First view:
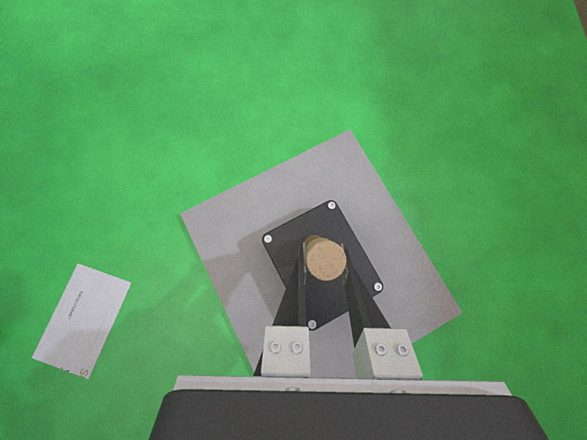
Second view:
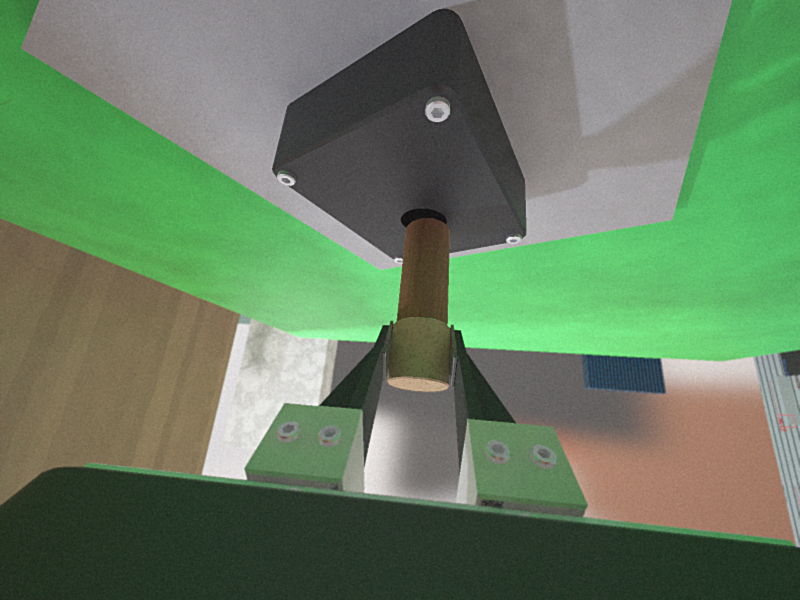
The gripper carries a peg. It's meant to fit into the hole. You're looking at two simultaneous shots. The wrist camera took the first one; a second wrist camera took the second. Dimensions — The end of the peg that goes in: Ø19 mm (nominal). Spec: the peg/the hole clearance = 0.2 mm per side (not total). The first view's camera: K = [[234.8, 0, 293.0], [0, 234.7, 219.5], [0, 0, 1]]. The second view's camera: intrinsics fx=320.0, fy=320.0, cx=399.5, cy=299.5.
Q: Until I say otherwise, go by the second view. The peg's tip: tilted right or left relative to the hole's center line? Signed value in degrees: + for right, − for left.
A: 0
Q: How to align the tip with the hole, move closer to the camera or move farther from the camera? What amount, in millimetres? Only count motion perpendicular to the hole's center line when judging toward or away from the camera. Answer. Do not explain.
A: closer, 4.1 mm
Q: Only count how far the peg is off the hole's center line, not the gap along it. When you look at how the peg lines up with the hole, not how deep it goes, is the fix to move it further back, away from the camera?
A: No
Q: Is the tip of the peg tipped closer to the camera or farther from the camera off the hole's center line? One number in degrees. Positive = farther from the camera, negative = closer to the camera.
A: +9
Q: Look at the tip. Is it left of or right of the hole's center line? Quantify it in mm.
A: right, 2.1 mm
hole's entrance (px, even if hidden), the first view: (316, 252)
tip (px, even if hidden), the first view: (314, 246)
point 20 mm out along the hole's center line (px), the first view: (319, 251)
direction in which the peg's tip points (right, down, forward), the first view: [-0.01, 0.00, 1.00]
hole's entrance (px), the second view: (423, 221)
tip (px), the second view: (427, 229)
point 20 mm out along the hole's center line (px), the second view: (420, 265)
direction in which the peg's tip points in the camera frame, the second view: [0.09, -0.90, 0.44]
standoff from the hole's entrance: 1.3 mm
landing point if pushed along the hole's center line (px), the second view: (428, 226)
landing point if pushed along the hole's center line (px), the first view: (314, 246)
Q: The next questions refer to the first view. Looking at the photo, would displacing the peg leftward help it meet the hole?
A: No
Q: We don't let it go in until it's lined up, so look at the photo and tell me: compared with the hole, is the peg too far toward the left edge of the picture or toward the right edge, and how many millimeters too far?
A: Toward the left edge, 1.9 mm
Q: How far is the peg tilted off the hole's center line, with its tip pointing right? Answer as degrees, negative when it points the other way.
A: +1
